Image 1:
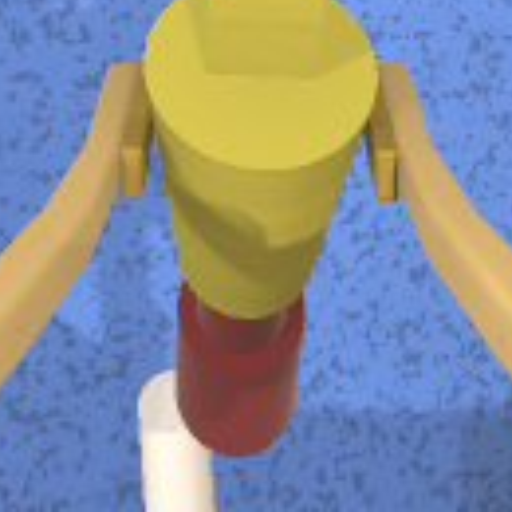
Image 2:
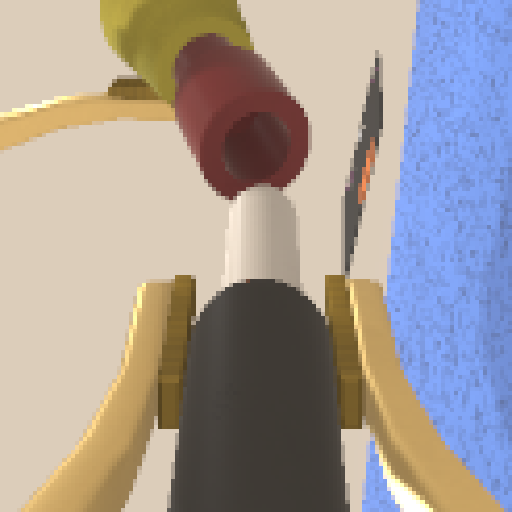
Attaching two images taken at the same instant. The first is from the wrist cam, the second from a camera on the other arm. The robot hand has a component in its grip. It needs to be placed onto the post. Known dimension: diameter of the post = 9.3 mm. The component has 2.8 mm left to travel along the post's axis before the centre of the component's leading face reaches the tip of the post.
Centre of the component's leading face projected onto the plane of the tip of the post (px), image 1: (236, 403)
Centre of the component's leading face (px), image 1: (235, 384)
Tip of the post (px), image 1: (172, 400)
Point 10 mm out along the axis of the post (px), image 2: (263, 189)
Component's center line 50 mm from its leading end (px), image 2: (176, 20)
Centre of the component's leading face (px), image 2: (256, 146)
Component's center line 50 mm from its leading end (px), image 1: (256, 113)

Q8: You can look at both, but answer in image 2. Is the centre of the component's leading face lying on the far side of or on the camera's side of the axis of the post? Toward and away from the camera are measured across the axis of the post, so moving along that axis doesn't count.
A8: Camera's side
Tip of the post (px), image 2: (262, 220)
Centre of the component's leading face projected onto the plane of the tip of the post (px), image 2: (256, 154)

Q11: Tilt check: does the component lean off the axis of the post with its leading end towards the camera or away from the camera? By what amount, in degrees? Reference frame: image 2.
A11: Away, 6°

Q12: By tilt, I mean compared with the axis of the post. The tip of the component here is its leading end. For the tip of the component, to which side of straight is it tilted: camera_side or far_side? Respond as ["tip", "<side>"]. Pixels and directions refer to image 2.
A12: ["tip", "far_side"]

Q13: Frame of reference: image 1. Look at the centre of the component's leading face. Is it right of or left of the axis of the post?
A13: Right

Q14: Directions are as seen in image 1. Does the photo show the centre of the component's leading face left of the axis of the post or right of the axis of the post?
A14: Right
